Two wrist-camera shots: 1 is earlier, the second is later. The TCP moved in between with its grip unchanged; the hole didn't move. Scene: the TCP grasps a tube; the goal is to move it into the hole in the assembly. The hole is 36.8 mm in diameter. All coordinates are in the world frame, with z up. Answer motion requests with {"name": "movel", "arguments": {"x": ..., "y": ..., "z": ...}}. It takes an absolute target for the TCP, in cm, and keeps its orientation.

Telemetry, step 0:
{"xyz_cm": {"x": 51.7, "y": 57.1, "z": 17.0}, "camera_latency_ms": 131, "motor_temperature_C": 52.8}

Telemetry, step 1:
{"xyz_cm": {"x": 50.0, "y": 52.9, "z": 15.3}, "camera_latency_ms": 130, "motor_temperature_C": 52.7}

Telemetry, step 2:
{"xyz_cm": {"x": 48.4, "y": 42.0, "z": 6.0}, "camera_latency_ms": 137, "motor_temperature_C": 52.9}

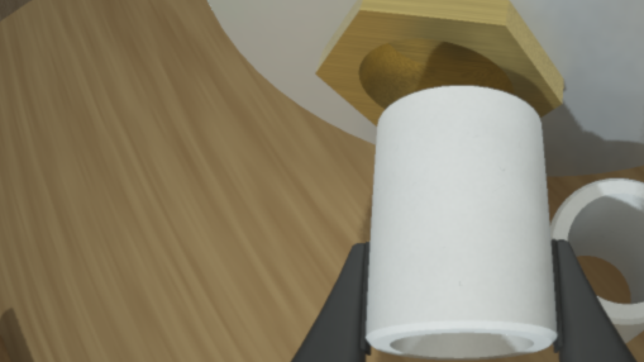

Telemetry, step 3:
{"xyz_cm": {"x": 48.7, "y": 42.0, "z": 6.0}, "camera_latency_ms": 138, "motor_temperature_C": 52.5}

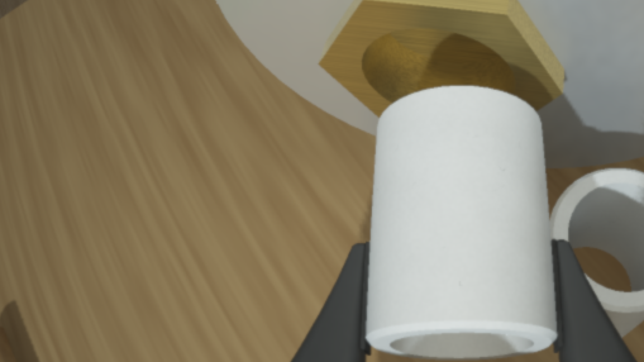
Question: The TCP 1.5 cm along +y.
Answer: {"name": "movel", "arguments": {"x": 48.7, "y": 43.5, "z": 6.0}}
